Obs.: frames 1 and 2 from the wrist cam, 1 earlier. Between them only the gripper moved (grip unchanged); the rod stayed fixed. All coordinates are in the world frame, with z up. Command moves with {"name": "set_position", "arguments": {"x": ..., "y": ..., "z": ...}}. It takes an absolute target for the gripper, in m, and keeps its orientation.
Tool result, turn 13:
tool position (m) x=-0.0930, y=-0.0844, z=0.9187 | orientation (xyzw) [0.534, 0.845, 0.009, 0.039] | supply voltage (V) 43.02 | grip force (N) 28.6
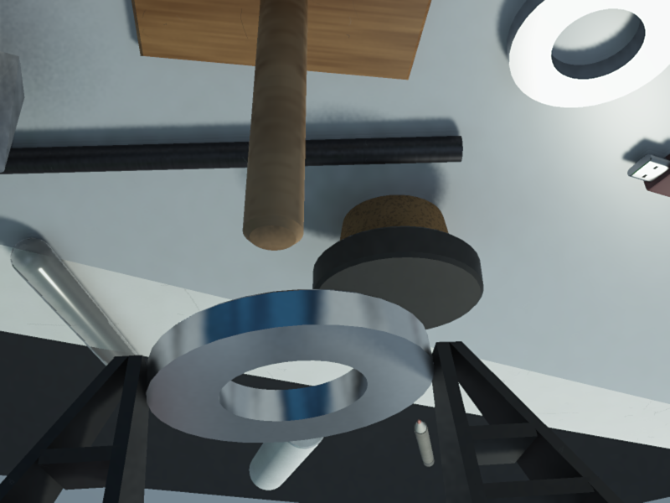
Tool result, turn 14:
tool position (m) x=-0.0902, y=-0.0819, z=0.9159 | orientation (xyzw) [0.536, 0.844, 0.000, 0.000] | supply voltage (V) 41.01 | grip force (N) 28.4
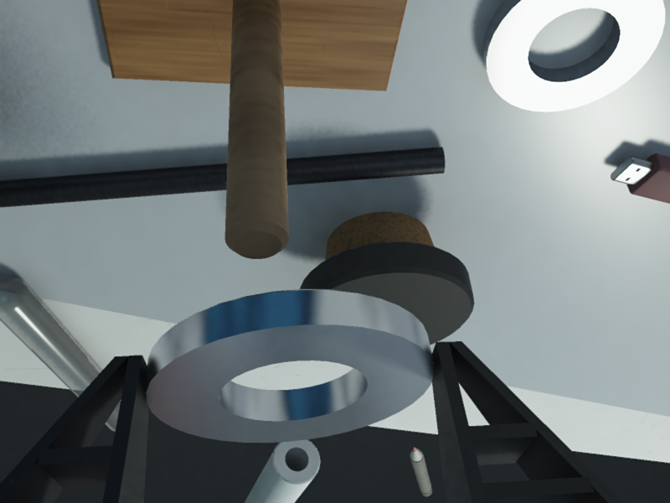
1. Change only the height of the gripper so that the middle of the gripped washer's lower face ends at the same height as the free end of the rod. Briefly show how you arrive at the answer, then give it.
Now at x=-0.0902, y=-0.0819, z=0.9159
Move by x=0.0000, y=0.0000, z=-0.0133
x: -0.0902 + 0.0000 = -0.0902
y: -0.0819 + 0.0000 = -0.0819
z: 0.9159 - 0.0133 = 0.9026
Answer: {"name": "set_position", "arguments": {"x": -0.0902, "y": -0.0819, "z": 0.9026}}

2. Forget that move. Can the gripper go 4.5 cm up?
{"name": "set_position", "arguments": {"x": -0.0902, "y": -0.0819, "z": 0.9609}}
